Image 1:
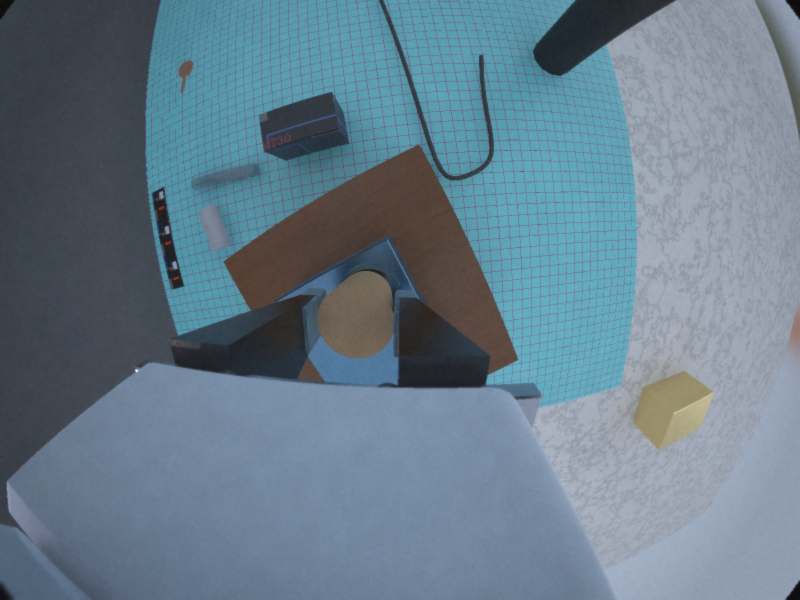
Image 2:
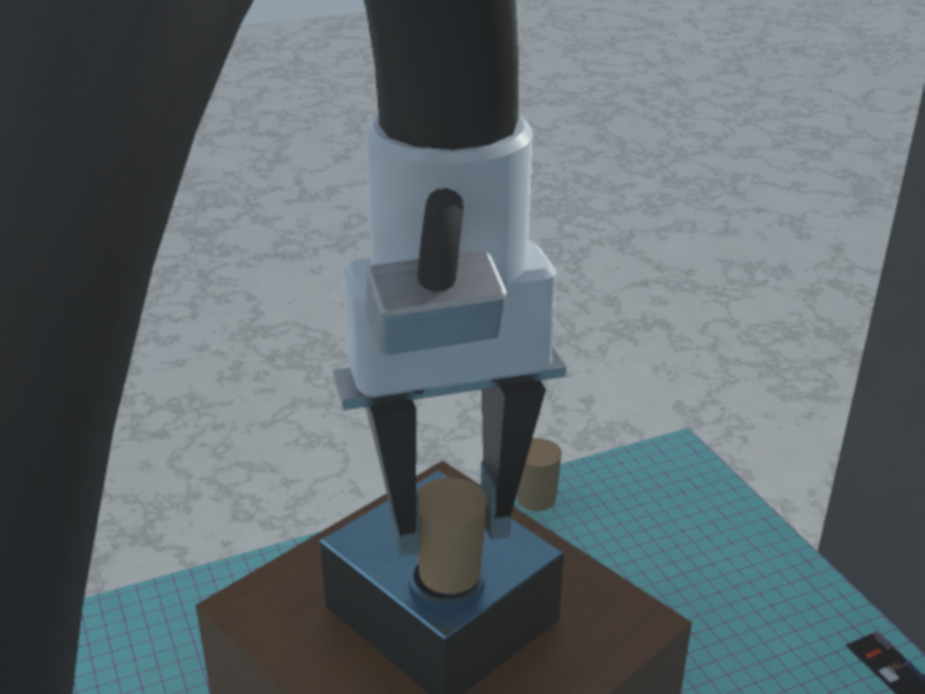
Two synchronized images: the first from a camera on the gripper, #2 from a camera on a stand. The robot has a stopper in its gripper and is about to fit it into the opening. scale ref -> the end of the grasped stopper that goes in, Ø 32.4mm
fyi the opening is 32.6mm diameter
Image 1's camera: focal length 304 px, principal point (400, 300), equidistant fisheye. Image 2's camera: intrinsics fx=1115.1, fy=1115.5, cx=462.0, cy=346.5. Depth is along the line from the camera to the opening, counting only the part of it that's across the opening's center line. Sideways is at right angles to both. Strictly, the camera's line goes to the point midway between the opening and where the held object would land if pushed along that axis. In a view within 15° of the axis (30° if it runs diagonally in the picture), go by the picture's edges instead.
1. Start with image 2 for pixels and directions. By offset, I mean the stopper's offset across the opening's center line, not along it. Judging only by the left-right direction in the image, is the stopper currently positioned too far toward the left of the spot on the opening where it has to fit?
No
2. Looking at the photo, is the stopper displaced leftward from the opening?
No
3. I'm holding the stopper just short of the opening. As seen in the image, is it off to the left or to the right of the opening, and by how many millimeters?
To the right, 1.8 mm
